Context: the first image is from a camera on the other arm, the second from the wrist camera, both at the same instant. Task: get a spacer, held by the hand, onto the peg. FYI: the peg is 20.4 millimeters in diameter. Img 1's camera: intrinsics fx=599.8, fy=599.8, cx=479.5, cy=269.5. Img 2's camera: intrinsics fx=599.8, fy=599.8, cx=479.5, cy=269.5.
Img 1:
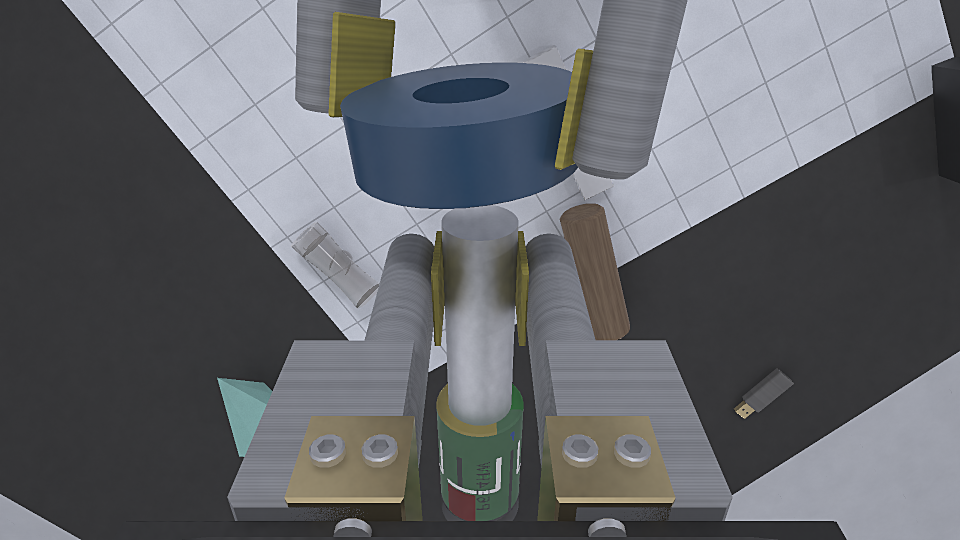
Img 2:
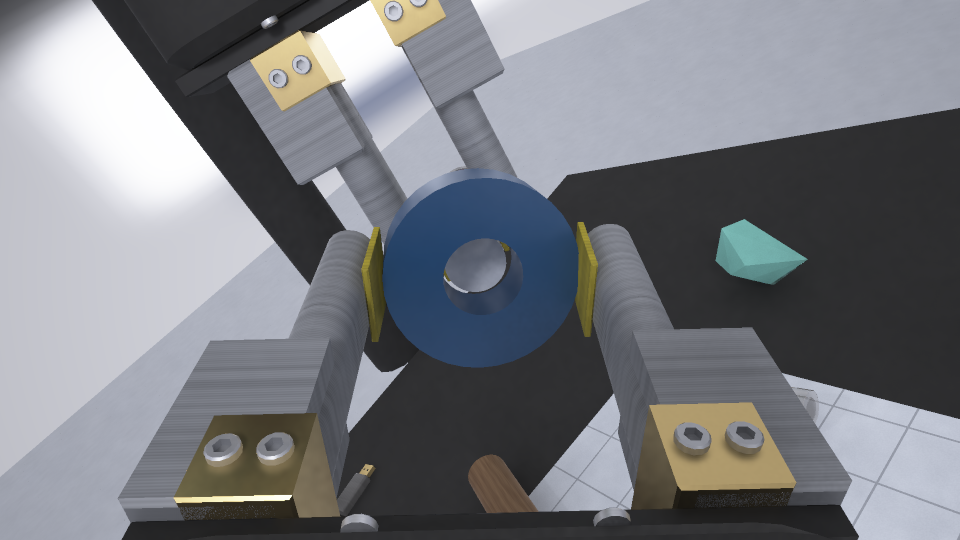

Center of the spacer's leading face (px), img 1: x=468, y=161
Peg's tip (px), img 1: x=479, y=221
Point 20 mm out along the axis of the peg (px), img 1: x=479, y=149
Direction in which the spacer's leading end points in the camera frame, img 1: [0.09, 0.86, 0.51]
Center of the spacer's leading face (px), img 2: x=475, y=259
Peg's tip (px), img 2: x=475, y=262
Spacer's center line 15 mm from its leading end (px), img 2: x=482, y=275
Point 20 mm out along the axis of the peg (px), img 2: x=477, y=283
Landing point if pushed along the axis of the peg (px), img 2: x=472, y=241
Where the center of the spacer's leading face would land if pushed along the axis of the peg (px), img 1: x=469, y=234
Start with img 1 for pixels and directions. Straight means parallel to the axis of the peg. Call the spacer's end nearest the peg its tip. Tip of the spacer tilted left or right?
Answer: Right
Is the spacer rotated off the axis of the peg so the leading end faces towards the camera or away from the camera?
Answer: Towards
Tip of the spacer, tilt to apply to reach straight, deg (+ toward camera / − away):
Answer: -3°
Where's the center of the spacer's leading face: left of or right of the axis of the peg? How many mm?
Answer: Left, 2.9 mm
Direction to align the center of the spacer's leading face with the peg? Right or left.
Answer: Right
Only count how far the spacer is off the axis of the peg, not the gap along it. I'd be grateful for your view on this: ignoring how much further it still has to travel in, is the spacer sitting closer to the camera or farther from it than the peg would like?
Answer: closer
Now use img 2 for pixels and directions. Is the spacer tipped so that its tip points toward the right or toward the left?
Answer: Its tip points toward the left.
